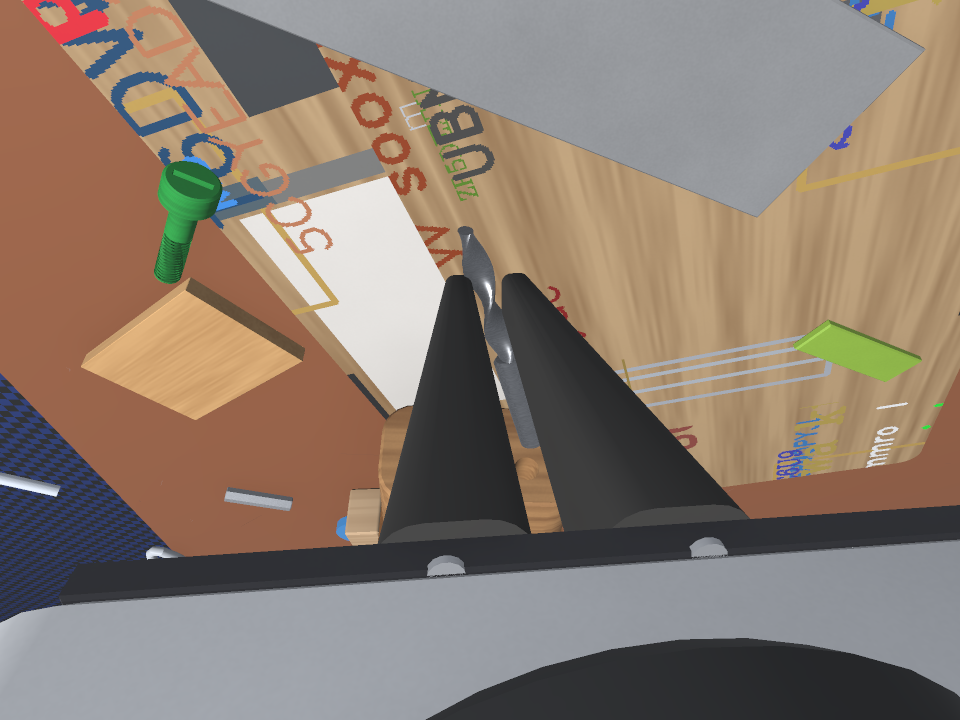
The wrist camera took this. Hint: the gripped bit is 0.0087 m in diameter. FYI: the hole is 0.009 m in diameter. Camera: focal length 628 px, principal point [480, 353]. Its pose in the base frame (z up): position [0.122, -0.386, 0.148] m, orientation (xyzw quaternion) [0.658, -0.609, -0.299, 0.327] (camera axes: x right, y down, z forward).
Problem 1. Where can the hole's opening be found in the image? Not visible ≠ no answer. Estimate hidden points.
[526, 468]

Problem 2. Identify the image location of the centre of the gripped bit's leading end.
[533, 441]

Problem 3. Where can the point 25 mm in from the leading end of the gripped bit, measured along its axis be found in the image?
[514, 383]

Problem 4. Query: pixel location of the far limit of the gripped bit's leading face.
[536, 434]

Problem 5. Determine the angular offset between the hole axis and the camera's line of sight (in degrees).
28

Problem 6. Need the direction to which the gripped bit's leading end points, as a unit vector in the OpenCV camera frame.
[0.28, 0.82, 0.50]

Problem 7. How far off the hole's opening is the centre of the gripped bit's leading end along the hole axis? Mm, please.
17.9 mm

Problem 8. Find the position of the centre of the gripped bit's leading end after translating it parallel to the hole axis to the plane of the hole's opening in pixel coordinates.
[526, 466]

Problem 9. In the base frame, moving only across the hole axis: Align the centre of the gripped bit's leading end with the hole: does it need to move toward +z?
Yes

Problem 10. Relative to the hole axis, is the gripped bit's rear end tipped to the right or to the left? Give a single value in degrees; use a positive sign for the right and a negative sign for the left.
-26

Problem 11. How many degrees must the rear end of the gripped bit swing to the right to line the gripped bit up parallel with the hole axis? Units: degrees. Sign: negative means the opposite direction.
26

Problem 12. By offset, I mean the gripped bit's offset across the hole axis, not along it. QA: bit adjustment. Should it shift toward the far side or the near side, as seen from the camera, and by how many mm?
Near side, 0.9 mm

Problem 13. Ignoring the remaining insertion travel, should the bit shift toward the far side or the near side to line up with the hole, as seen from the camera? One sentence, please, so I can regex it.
It should shift toward the near side.

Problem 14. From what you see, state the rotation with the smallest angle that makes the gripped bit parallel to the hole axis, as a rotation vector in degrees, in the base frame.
[0, -21, -21]

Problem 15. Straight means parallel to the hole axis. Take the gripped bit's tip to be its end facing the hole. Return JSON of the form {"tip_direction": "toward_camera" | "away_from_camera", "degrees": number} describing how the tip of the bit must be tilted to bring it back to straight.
{"tip_direction": "away_from_camera", "degrees": 14}

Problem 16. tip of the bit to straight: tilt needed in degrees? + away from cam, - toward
+14°

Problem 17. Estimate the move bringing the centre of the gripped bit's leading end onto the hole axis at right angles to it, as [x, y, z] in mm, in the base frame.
[0.0, -0.1, 1.0]
